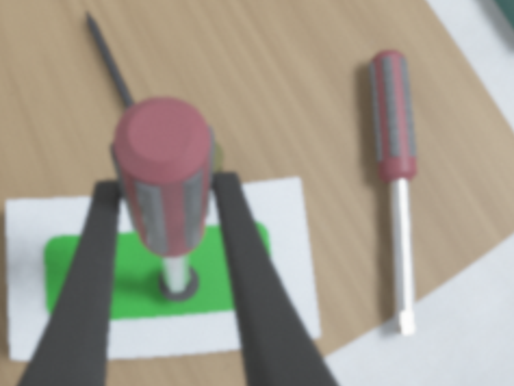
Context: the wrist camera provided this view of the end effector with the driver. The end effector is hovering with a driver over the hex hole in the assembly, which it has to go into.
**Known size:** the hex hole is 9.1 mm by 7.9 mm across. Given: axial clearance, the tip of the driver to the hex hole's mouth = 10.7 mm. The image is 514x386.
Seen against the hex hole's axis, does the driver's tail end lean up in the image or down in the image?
Up

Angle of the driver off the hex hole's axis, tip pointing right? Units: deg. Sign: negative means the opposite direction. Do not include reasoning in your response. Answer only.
+1

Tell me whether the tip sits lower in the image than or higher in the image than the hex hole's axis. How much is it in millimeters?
Lower, 0.1 mm

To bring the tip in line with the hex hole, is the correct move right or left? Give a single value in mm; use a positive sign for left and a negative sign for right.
-0.6
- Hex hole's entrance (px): [178, 282]
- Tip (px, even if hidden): [176, 281]
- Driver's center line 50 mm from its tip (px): [173, 247]
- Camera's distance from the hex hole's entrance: 25.4 cm
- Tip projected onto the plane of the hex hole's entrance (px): [177, 282]
